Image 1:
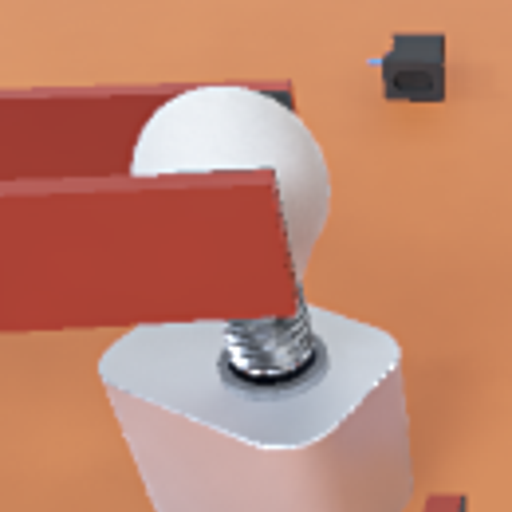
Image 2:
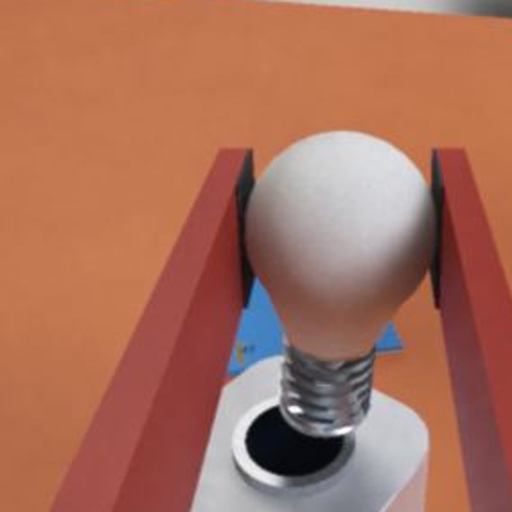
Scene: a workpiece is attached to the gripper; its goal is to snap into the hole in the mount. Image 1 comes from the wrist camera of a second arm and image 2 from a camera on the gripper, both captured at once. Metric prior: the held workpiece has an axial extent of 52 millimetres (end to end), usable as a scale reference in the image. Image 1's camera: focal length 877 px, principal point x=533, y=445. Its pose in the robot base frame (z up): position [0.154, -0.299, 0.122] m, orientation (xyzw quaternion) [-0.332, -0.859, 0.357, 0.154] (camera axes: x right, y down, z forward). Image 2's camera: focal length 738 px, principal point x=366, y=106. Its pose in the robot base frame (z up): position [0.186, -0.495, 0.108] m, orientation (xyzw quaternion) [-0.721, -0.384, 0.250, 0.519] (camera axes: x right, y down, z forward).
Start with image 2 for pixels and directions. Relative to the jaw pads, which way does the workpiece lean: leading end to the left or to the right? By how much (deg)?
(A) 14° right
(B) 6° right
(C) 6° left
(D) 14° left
C
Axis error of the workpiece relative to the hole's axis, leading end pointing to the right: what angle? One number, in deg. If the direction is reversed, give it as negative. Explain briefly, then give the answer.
Leading end at x=323, y=405
50 mm back along its center line: x=348, y=152
If it were straight, that would be at x=329, y=152
The difference has a component of 19.1 px to the right
At about 6.25 px/mm, that's 19.1 / 6.25 = 3.1 mm
Its rear end leans asin(3.1 / 50) = 4° that way, so its leading end points to the left
=> -4
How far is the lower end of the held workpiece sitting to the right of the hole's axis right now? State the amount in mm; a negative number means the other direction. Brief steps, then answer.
Leading end at x=323, y=405, hole at x=294, y=437
Gap along the axis ≈ 6.3 mm
Pushed straight in, it lands at x=323, y=432
Its miss has a component of 28.3 px to the right
Scale that way ≈ 5.44 px/mm
Offset = 28.3 / 5.44 = 5.2 mm
=> 5.2
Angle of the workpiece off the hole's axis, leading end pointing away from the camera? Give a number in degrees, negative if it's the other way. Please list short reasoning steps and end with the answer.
If it were straight, the workpiece would be seen about 48° from end-on
It's seen about 49° from end-on
Its rear end leans 49 - 48 = 1° further from the camera, so its leading end points nearer to the camera
=> -1
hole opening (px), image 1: x=273, y=357
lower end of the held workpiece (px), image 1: x=271, y=348
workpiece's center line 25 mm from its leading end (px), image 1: x=247, y=244
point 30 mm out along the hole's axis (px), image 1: x=244, y=231
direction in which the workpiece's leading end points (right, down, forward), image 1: [-0.05, 0.67, 0.74]
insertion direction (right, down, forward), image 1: [-0.03, 0.72, 0.70]
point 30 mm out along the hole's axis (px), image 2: x=295, y=297
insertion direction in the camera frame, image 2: [-0.04, 0.94, 0.34]
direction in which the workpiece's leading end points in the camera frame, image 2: [-0.10, 0.94, 0.32]
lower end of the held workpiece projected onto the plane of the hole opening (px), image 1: x=277, y=372
